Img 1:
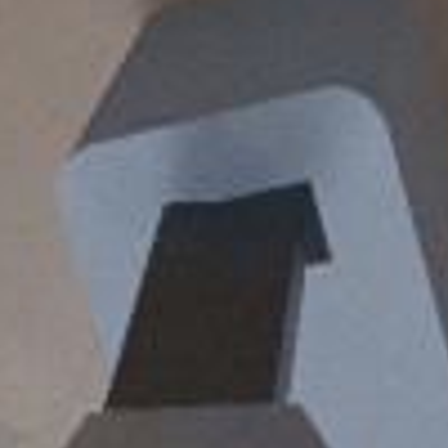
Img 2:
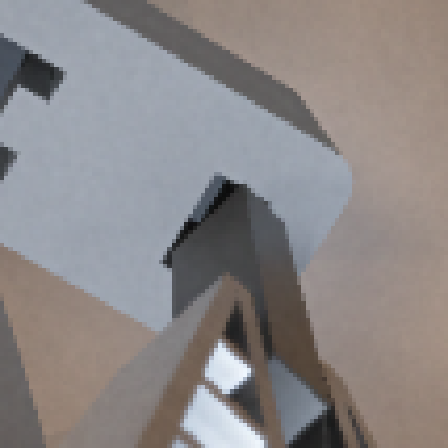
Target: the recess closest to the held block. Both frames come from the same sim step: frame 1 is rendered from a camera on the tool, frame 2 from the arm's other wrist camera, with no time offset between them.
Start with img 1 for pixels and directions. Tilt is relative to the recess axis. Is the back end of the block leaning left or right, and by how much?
Right, 2°
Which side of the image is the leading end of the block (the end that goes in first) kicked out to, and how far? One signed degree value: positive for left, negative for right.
2°
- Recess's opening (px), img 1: x=249, y=237
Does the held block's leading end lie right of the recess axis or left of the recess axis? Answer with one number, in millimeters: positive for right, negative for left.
-1.4
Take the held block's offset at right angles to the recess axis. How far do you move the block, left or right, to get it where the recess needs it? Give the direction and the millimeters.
1.4 mm right
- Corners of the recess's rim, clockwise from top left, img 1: x=166, y=213, x=309, y=179, x=333, y=261, x=191, y=293
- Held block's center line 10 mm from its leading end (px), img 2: x=229, y=254
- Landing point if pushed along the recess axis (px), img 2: x=226, y=232
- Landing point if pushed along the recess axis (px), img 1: x=237, y=229
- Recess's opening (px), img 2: x=215, y=233
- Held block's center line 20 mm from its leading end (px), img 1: x=218, y=315
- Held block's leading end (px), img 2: x=227, y=235
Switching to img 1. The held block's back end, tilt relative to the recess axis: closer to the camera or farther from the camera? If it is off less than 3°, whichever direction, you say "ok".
ok
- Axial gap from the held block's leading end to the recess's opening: 2.1 mm
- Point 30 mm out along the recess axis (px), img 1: x=214, y=352
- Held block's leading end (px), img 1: x=235, y=236
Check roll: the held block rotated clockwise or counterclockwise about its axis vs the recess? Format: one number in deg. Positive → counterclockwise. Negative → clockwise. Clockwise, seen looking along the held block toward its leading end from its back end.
-13
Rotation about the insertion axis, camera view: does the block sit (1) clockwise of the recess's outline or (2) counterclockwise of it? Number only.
1
